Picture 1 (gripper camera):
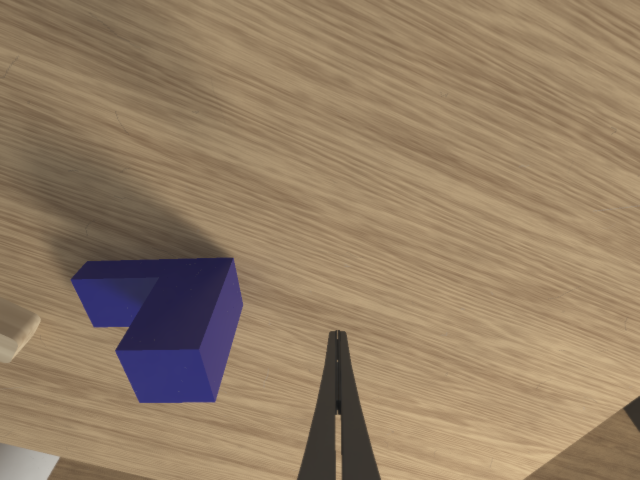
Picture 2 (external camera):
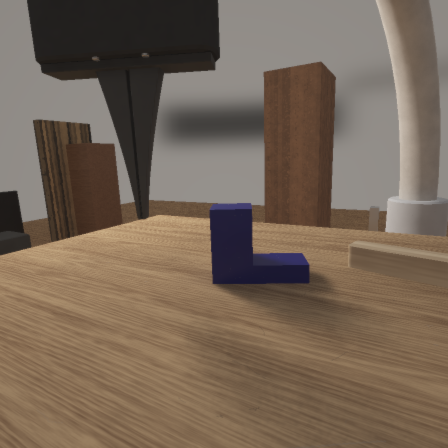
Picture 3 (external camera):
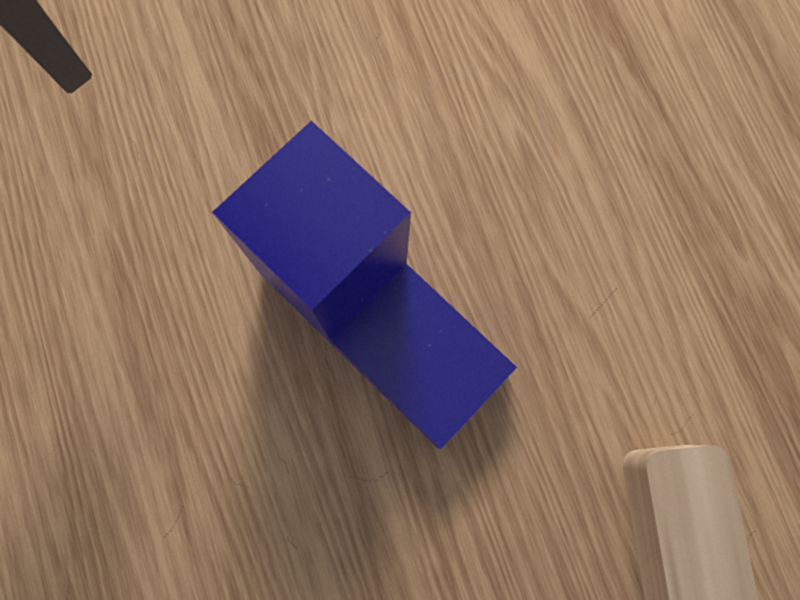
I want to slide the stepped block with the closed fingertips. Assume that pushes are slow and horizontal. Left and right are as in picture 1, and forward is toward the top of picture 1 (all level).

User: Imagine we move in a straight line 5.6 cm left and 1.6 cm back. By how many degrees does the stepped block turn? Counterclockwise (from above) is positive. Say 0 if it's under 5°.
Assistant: 0

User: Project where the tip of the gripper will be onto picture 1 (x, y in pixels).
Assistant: [199, 361]

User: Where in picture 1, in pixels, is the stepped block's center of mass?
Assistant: [174, 315]

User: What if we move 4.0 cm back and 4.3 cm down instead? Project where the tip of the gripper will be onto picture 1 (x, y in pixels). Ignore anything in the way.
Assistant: [335, 331]

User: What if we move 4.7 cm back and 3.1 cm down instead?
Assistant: [334, 357]

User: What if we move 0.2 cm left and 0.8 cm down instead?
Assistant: [332, 322]
